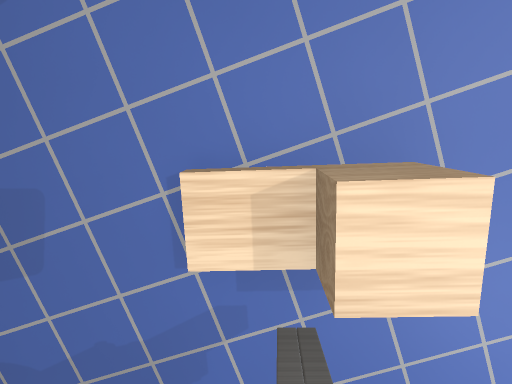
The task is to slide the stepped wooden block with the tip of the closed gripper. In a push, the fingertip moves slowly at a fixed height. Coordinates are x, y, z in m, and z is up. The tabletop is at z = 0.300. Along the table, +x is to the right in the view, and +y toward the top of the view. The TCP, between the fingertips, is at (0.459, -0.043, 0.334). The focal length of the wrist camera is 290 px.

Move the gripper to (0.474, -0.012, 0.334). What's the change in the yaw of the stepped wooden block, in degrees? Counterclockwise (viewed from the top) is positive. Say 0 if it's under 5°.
0

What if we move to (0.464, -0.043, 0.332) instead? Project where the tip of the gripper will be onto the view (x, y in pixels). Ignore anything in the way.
(310, 338)
